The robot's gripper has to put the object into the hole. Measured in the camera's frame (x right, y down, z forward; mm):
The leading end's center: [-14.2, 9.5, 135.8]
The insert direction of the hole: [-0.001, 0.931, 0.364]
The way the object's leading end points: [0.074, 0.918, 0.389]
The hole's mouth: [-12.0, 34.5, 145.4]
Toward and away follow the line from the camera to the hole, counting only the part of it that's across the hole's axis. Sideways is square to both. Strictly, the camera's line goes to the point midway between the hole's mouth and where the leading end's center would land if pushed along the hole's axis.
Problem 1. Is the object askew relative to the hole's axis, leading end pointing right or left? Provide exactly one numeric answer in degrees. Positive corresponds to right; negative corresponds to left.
4.4

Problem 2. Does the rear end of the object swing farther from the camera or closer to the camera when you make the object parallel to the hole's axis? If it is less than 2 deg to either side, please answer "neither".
neither

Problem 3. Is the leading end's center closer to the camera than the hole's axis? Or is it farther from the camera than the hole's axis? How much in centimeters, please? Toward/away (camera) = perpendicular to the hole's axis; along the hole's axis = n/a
farther, 0.04 cm

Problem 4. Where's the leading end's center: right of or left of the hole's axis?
left
